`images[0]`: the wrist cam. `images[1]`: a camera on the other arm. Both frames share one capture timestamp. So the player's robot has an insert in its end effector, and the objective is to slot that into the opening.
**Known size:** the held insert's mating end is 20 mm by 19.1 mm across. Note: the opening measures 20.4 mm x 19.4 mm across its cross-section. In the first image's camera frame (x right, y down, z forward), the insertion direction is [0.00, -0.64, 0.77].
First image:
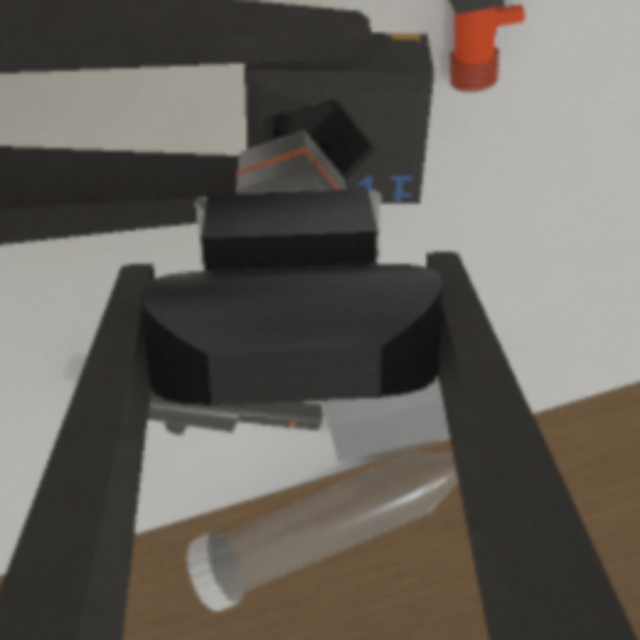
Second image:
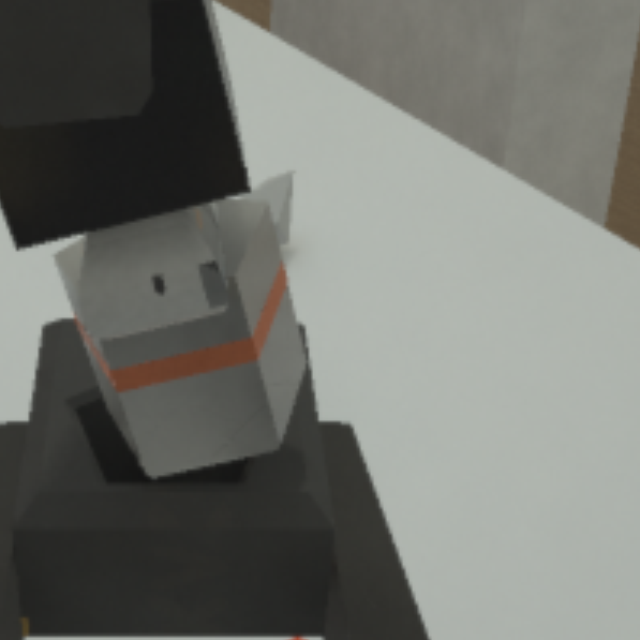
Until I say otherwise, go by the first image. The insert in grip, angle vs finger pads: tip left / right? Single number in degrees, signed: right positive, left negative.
0
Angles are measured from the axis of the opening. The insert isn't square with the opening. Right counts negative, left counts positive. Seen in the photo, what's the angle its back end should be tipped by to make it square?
2°
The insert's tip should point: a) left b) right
b
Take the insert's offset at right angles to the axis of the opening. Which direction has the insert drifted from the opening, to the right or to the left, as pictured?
It has drifted to the left.
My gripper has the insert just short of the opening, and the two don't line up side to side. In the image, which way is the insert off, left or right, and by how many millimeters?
Left, 5.1 mm
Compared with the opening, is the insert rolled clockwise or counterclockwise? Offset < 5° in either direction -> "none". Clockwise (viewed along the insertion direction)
none
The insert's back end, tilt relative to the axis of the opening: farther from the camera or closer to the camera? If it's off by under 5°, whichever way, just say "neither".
closer
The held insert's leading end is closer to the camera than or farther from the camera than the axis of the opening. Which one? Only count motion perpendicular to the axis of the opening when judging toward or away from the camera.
farther
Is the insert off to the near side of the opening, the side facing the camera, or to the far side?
far
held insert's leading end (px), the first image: [287, 179]
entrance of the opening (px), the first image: [315, 147]
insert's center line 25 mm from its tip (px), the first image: [289, 237]
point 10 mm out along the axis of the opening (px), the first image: [315, 179]
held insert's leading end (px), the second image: [210, 412]
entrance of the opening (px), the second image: [172, 421]
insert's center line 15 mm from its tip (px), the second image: [170, 280]
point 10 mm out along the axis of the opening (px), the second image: [172, 340]
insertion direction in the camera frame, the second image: [0.00, 0.80, 0.60]
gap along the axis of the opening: 5.2 mm
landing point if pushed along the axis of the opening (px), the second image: [209, 454]
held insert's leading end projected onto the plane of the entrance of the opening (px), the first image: [288, 162]
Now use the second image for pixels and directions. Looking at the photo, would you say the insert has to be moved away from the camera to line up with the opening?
Yes
